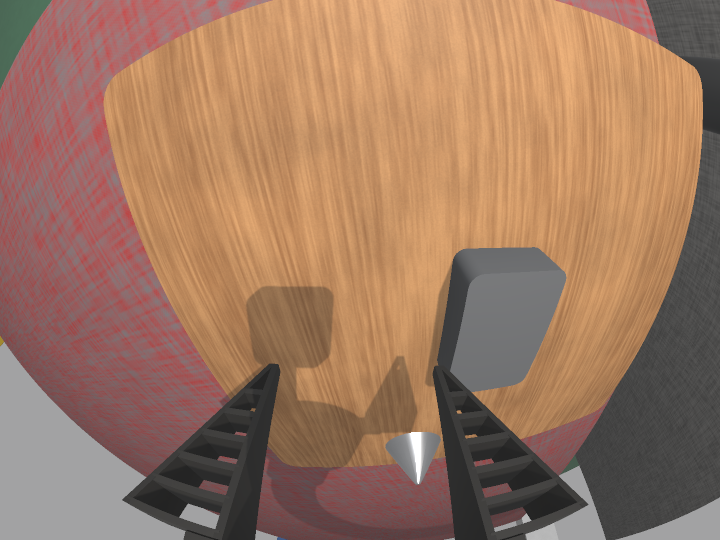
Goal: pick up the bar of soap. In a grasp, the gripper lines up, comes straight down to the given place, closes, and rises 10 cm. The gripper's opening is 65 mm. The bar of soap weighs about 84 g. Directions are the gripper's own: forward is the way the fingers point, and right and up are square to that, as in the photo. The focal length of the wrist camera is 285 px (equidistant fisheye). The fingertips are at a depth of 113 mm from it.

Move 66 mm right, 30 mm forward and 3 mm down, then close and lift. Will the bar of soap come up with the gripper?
No.

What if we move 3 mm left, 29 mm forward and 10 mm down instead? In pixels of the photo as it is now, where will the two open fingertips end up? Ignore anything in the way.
(289, 339) and (414, 341)

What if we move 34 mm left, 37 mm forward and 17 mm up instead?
(228, 285) and (355, 287)
